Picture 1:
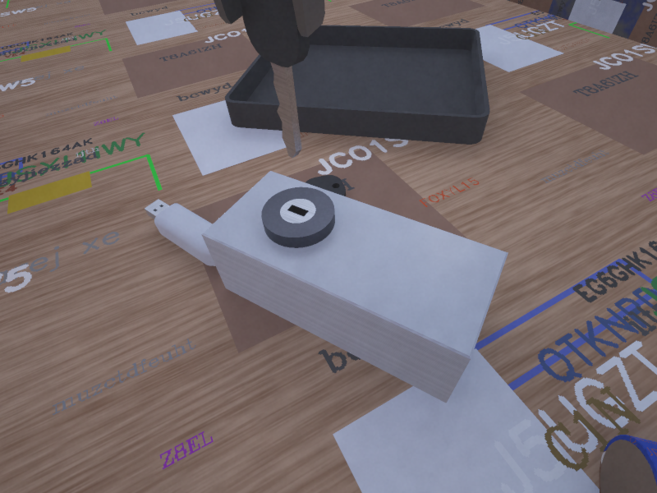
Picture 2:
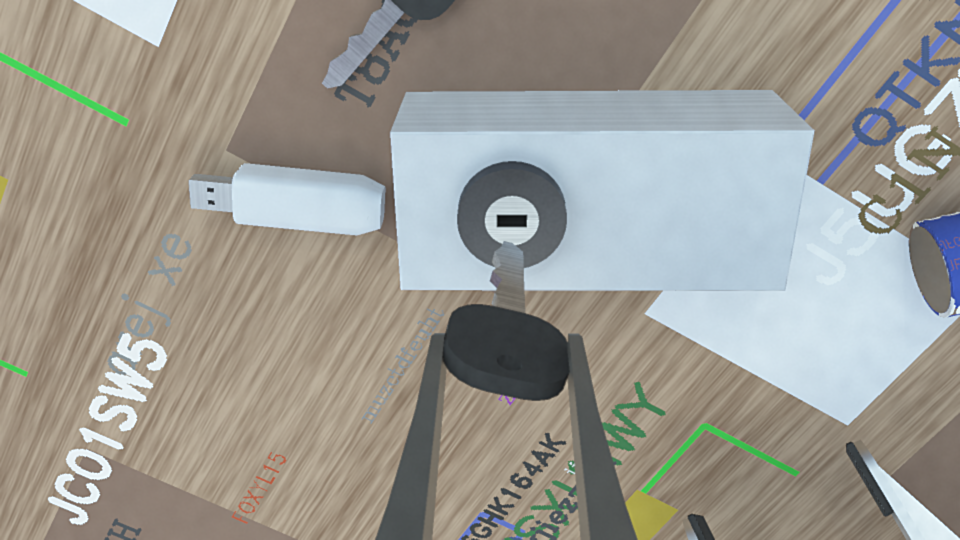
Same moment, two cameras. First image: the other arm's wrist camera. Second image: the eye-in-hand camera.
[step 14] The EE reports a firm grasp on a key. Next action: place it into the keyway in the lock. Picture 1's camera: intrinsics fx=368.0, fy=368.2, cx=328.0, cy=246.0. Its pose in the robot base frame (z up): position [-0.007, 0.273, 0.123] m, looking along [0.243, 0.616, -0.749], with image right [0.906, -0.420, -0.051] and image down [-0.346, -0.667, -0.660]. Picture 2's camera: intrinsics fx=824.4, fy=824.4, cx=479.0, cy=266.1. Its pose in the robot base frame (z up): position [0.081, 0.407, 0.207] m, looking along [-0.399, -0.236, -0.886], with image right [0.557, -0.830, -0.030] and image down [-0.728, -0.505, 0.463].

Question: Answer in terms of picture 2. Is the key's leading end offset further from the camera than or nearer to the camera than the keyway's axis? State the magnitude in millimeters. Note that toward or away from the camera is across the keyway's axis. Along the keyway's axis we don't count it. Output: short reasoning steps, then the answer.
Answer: Picture 2: tip at [506, 246], keyway at [511, 220]
Picture 1: tip at [293, 155], keyway at [297, 210]
Let g be the gap along the axis, d the offset away from picture 2's camera, and s the offset to the right in picture 2
s ≈ -1.1 mm
In picture 2 it looks 5.2 mm out along the axis: 0.41 g + 0.91 d + 0.01 s = 5.2
In picture 1 it looks 16.8 mm out along the axis: 0.74 g - 0.52 d - 0.43 s = 16.8
Solving: g = 19.8 mm, d = -3.2 mm
Answer: Nearer, 3.2 mm
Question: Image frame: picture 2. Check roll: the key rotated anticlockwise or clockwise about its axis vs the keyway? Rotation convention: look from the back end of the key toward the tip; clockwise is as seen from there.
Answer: Clockwise
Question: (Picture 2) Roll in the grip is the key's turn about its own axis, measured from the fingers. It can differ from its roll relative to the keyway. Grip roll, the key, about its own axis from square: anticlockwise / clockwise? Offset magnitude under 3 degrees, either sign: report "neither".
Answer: Clockwise
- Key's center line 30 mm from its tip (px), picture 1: [278, 50]
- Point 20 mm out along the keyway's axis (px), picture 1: [290, 161]
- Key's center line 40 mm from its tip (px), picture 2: [506, 358]
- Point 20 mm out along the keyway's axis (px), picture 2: [512, 261]
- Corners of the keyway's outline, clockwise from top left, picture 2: [496, 214], [527, 214], [527, 227], [496, 227]
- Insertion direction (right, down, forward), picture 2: [0.03, -0.46, 0.89]
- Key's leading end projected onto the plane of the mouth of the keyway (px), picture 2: [506, 207]
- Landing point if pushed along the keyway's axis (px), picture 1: [300, 203]
